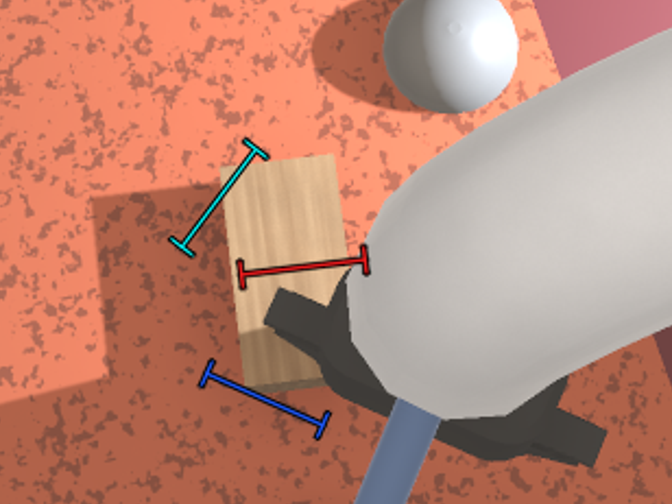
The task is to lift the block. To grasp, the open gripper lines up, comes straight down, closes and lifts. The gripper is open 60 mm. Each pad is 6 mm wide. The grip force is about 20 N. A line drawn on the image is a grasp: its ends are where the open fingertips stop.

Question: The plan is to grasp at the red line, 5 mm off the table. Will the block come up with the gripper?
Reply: No
